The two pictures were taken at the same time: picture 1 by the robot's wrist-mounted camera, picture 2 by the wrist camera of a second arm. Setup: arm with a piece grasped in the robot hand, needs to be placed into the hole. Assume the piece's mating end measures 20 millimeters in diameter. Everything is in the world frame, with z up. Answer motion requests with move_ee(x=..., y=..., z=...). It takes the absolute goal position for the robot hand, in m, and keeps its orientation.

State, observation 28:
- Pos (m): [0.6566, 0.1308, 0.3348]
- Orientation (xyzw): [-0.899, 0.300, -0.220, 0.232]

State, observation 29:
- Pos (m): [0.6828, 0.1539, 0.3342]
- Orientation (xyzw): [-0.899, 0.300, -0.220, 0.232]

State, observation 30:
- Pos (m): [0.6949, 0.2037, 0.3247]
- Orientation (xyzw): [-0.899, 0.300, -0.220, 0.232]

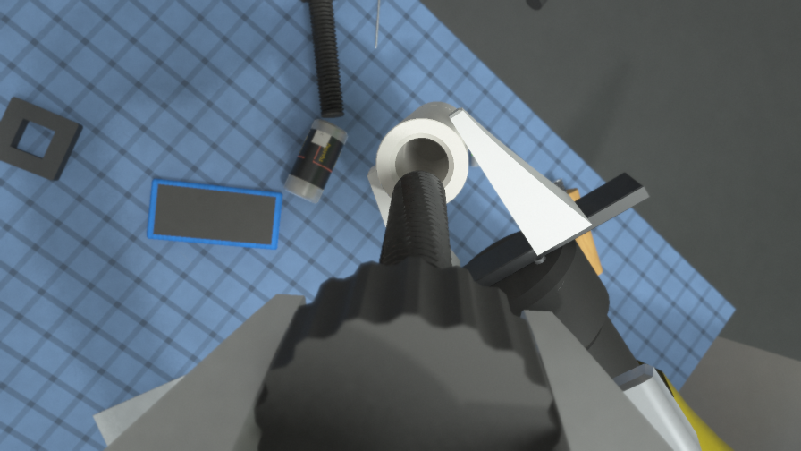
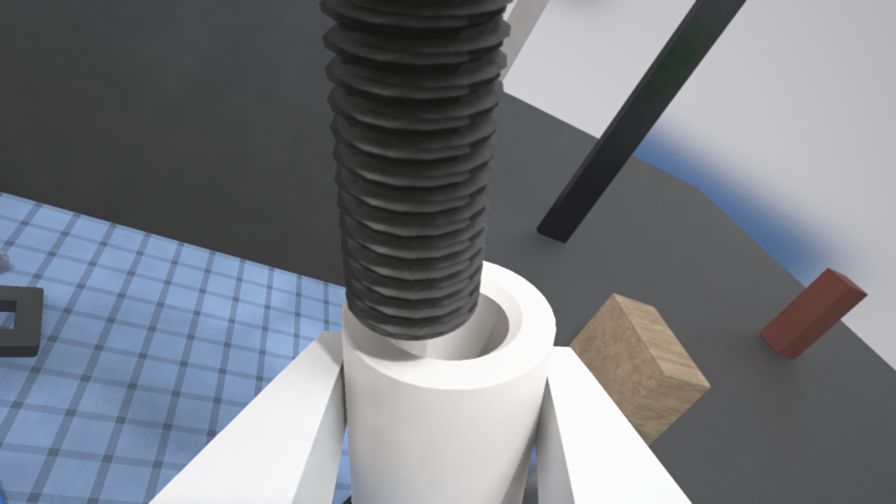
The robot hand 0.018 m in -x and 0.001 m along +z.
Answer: move_ee(x=0.6769, y=0.2037, z=0.3257)
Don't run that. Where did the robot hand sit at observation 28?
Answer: [0.6566, 0.1308, 0.3348]
